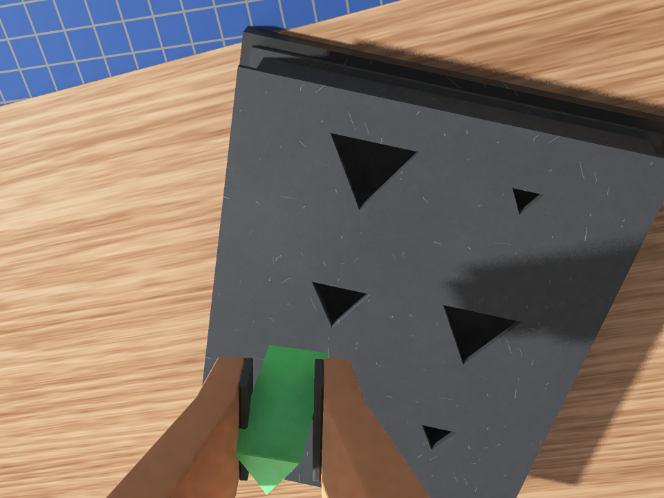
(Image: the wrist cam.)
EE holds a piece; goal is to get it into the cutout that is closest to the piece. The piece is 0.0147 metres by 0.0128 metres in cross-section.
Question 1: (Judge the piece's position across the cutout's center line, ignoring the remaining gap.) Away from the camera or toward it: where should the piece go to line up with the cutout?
Away from it

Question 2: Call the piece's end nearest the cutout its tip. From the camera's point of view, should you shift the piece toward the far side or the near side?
The far side

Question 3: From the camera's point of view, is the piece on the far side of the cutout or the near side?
The near side

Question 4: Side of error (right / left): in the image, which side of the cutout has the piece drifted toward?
Left

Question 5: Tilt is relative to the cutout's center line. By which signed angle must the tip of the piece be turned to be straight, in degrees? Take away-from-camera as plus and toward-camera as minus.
+3°

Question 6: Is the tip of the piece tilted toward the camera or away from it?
toward

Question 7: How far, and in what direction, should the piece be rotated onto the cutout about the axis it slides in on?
8 degrees clockwise

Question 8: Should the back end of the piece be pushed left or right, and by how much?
Right, 3°

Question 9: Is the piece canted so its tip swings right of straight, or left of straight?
Right
